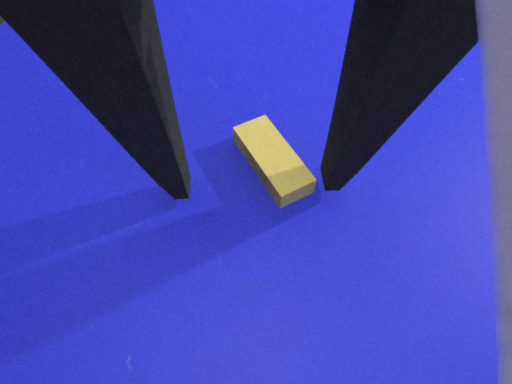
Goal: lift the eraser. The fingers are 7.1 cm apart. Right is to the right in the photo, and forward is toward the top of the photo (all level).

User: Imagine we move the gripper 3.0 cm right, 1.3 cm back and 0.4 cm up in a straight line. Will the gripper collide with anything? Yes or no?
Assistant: No
